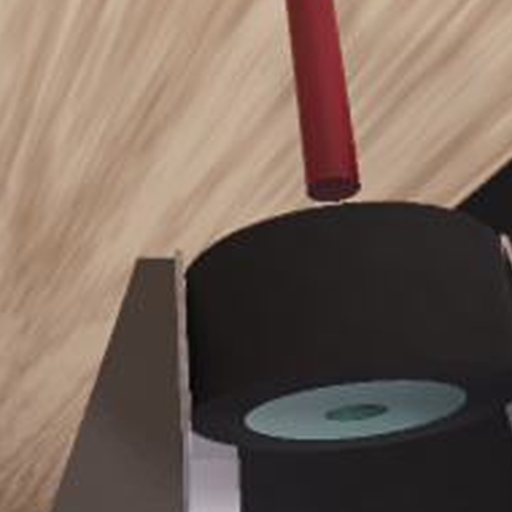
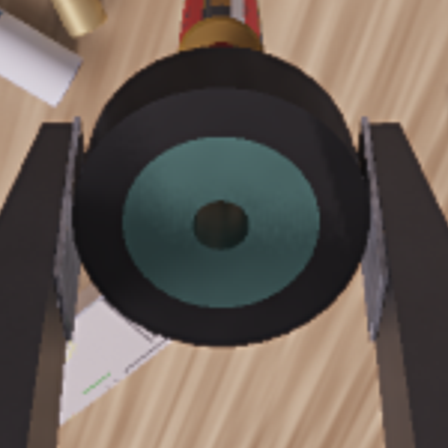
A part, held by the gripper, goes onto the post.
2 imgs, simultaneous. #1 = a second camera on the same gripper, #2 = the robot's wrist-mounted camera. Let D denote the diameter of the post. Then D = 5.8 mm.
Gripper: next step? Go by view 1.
It's lined up and straight, so push it straight on.
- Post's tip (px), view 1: [333, 190]
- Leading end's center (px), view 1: [342, 269]
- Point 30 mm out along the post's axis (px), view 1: [361, 475]
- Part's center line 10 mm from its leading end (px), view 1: [351, 364]
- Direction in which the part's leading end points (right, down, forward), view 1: [-0.01, -0.82, 0.58]
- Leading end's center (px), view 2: [220, 169]
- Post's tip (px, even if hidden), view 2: [221, 140]
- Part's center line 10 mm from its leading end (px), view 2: [220, 205]
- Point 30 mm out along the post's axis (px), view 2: [220, 252]
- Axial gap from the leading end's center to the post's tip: 9.0 mm
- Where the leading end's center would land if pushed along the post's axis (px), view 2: [221, 140]
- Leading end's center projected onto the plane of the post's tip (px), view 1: [333, 190]
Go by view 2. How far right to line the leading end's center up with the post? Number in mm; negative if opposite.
0.0
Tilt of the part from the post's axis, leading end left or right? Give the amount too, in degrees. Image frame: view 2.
0°
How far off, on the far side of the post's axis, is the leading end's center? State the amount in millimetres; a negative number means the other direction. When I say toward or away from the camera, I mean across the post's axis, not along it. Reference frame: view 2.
0.0
